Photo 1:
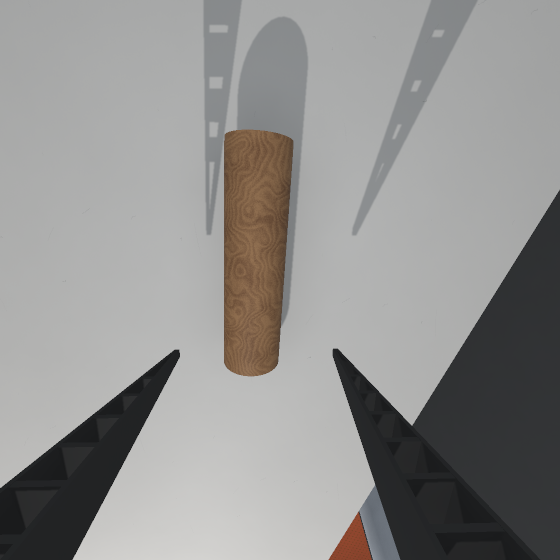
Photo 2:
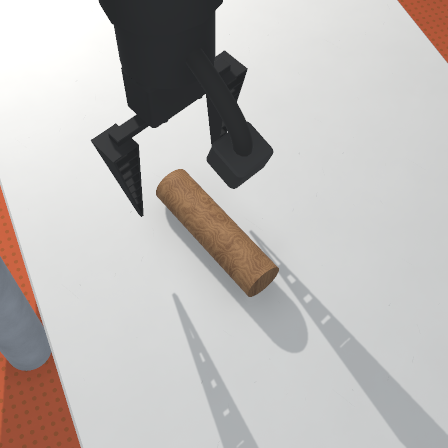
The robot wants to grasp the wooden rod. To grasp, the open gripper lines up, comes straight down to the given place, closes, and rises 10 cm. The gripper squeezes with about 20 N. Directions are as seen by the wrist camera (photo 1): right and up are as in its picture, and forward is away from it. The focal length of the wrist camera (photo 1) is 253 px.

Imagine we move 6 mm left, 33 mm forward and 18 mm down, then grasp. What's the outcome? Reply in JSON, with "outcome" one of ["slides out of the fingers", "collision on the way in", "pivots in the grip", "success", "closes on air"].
{"outcome": "closes on air"}
